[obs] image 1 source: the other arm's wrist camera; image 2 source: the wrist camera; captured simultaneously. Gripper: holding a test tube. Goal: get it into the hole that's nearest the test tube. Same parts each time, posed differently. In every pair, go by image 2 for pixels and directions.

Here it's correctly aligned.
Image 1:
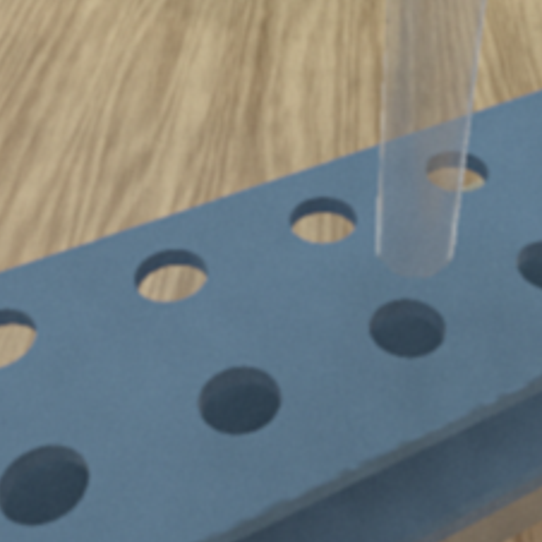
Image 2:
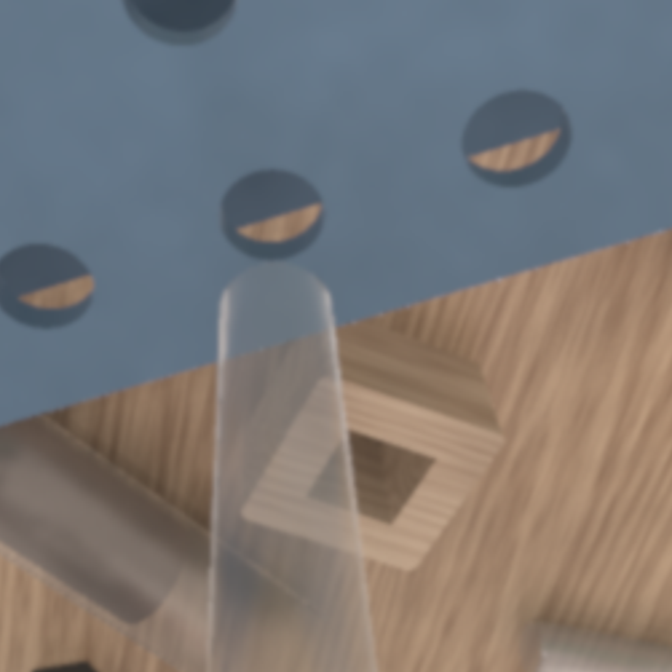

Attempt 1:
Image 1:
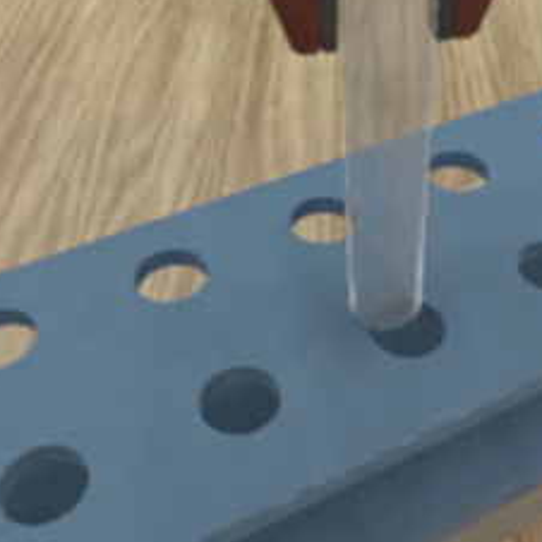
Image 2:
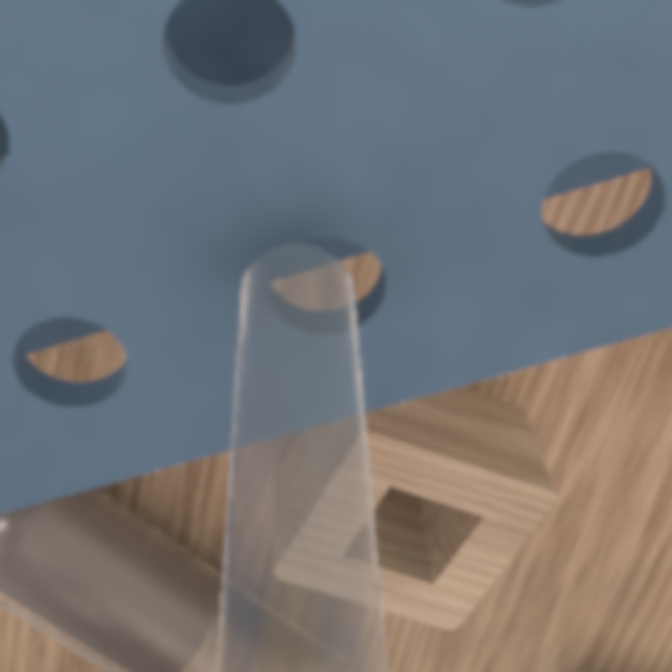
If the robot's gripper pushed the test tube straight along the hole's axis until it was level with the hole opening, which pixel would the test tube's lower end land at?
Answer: (295, 266)

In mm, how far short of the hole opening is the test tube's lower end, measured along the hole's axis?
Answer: 3.1 mm
